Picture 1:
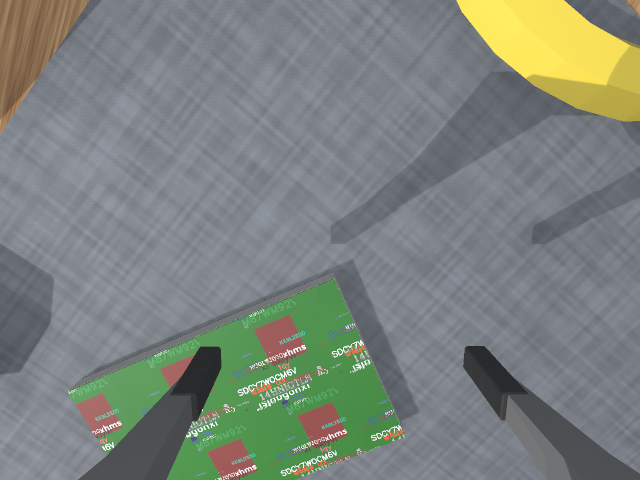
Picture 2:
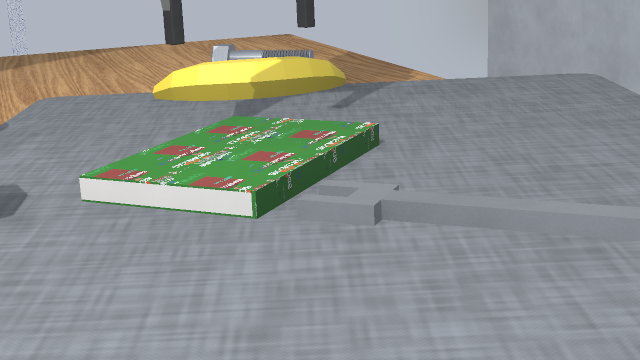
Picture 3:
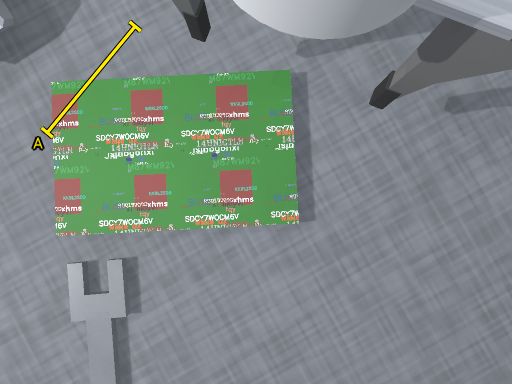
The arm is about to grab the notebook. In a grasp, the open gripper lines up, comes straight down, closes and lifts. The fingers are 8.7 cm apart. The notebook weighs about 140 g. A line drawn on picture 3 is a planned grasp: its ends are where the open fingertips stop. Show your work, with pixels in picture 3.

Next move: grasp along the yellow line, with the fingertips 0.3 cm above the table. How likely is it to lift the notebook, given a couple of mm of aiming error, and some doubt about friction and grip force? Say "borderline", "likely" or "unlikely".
Open fingertips: (47, 132) and (135, 26)
Way in: clear.
The fingers overlap it by 1.0 cm from their tips.
They meet a corner or a slope.
That's too steep for friction to hold.
Answer: unlikely
